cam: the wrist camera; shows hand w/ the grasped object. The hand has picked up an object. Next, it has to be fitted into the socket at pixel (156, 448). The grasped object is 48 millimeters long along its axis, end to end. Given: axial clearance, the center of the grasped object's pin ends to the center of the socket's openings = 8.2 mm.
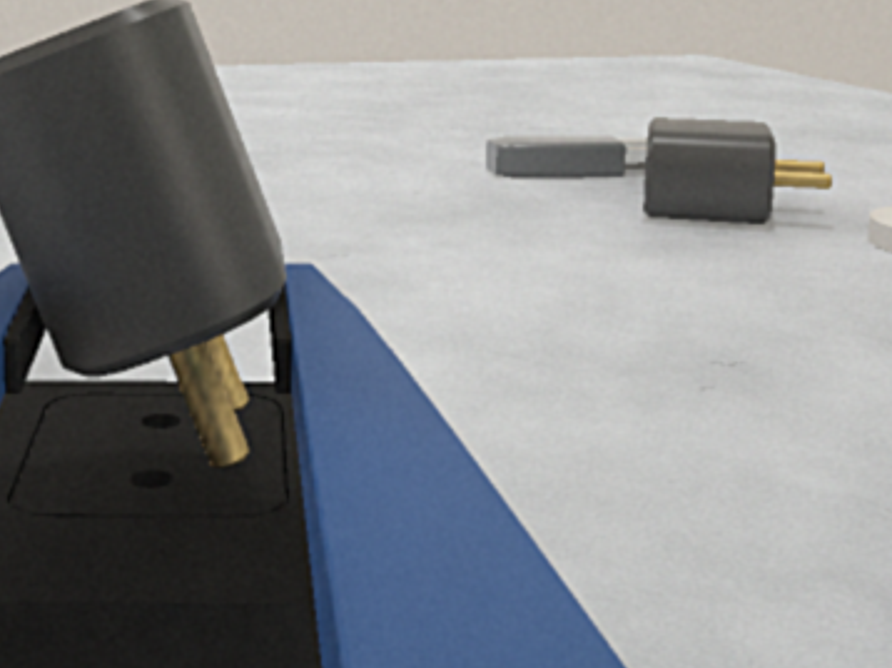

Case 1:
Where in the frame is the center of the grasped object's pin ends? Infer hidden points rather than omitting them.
x=232, y=433
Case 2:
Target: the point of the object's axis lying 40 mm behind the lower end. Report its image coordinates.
x=101, y=102
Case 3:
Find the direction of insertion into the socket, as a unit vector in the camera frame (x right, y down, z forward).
[0.00, 0.98, 0.18]
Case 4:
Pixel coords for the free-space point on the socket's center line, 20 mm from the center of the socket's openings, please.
x=154, y=293
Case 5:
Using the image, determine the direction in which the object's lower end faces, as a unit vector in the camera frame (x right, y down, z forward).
[0.36, 0.93, 0.11]
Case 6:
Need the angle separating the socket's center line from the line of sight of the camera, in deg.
68.2°
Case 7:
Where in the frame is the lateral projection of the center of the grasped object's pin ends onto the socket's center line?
x=155, y=385
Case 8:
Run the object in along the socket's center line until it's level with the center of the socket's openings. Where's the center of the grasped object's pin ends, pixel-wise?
x=232, y=501
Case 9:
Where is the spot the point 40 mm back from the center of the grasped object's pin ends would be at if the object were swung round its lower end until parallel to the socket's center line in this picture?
x=232, y=80
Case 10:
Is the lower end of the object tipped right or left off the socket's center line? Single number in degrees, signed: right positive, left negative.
20.9
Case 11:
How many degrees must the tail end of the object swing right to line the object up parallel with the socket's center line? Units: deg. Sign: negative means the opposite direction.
20.9
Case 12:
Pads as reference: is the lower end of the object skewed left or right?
Right
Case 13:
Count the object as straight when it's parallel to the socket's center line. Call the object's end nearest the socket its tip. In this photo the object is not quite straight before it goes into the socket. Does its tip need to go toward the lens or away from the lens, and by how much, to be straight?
Away from the lens, 4.4°
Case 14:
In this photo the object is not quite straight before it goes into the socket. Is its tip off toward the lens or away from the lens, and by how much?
Toward the lens, 4.4°
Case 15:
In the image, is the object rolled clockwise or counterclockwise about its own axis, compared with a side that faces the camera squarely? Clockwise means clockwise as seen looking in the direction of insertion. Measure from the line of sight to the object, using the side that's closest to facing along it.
Clockwise
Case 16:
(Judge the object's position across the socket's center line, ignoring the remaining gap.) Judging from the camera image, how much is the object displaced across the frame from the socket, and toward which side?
9.0 mm toward the right
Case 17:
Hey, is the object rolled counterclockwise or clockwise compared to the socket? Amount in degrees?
Counterclockwise, 0.8°
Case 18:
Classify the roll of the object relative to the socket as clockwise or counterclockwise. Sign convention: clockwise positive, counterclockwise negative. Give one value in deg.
-0.8
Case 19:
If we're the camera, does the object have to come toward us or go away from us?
away from us
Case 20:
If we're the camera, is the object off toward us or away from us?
toward us
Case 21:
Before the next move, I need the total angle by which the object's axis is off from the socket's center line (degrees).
21.3°
